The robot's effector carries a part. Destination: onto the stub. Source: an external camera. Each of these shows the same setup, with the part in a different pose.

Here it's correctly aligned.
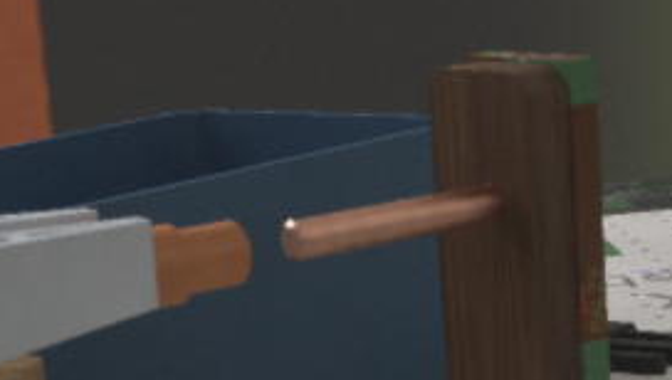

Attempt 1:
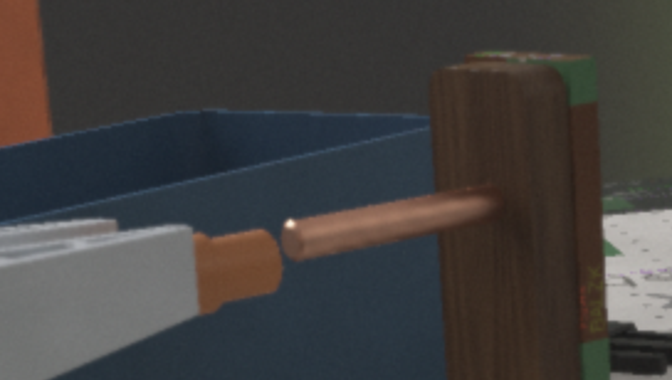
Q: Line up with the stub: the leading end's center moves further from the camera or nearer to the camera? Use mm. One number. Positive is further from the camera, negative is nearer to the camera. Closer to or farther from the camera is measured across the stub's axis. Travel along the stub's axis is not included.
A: 1.6

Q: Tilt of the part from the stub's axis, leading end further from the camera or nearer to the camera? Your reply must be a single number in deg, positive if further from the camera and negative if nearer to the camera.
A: 0

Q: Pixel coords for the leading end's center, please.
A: [265, 261]

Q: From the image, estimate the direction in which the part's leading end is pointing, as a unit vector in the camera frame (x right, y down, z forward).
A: [0.86, -0.22, 0.47]

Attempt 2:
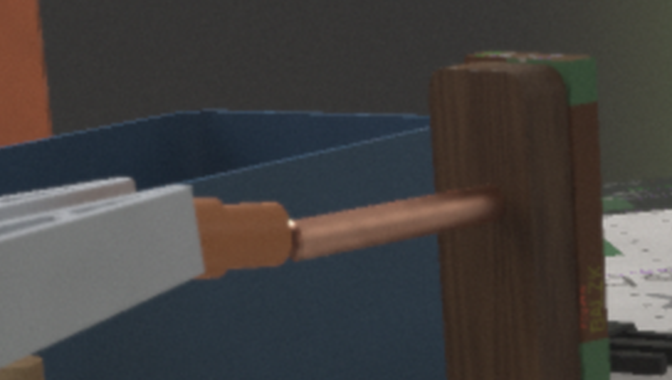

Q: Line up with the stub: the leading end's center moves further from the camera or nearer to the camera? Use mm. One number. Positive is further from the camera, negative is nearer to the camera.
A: 0.2

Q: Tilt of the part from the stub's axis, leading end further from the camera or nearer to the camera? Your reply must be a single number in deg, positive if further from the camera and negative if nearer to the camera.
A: -1

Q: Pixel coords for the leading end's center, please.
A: [276, 234]

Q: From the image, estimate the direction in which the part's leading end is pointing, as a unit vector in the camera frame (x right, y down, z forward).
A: [0.88, -0.12, 0.46]

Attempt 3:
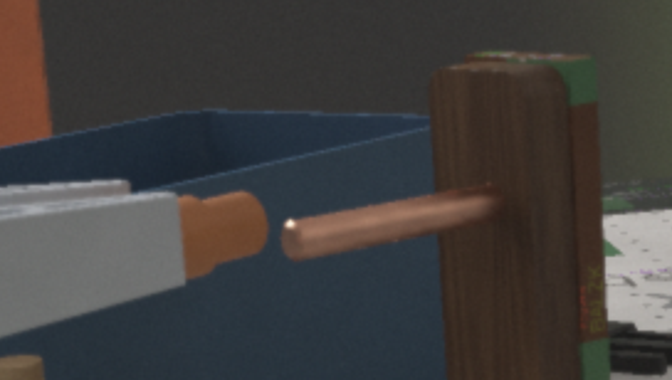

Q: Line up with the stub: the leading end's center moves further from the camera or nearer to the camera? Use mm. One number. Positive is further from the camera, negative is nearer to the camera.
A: 0.7

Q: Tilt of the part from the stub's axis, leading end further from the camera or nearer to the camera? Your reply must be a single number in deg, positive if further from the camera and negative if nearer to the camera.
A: 11

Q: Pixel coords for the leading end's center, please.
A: [246, 223]

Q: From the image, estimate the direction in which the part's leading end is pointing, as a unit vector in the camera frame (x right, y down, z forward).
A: [0.74, -0.26, 0.62]

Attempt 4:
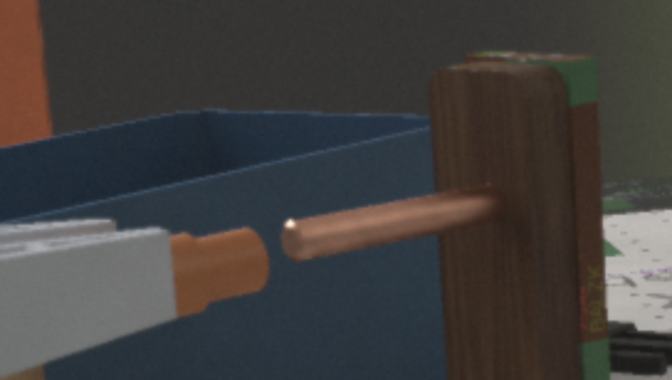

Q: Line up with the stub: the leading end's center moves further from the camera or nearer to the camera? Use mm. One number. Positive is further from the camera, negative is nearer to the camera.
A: -0.4

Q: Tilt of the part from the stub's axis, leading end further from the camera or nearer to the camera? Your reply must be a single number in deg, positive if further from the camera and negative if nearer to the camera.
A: -1

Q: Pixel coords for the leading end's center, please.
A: [252, 259]

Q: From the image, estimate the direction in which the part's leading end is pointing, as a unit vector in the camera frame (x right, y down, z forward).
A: [0.85, -0.25, 0.46]

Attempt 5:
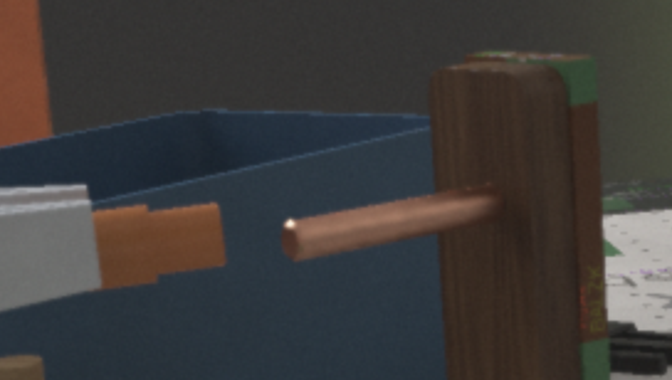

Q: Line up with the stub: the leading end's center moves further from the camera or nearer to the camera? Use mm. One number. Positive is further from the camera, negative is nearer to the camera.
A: -11.2

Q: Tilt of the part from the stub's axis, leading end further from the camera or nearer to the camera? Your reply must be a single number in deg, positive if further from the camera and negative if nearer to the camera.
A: -26

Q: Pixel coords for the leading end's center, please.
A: [221, 234]

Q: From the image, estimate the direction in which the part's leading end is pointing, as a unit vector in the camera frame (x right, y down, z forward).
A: [0.99, -0.14, 0.04]

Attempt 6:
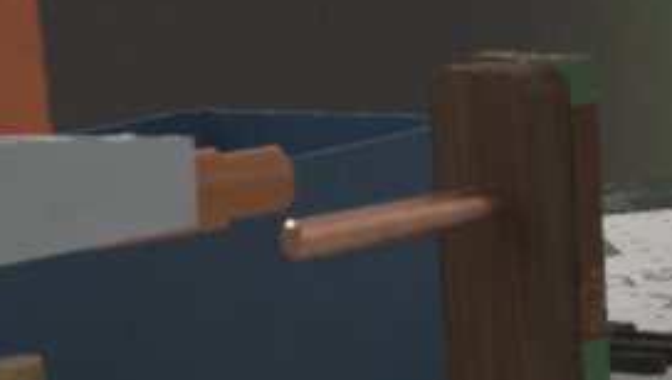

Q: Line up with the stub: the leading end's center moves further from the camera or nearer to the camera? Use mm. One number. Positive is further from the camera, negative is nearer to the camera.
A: 3.5

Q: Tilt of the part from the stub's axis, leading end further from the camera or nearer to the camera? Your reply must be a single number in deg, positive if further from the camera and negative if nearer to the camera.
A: -4

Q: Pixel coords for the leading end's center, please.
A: [279, 177]

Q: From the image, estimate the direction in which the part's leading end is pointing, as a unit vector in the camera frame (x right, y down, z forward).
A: [0.89, -0.21, 0.41]

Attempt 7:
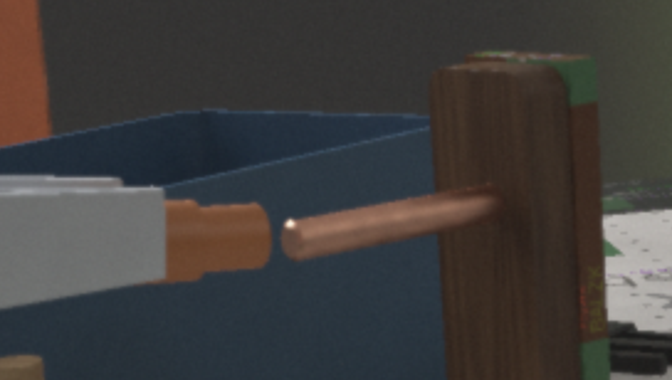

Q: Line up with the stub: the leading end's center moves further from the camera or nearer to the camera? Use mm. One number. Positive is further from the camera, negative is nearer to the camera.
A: 2.4

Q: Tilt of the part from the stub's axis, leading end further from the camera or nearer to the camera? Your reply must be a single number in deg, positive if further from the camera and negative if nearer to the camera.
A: -6

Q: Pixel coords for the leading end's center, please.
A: [258, 235]

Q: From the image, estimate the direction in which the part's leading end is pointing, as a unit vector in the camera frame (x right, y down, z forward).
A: [0.91, -0.11, 0.39]
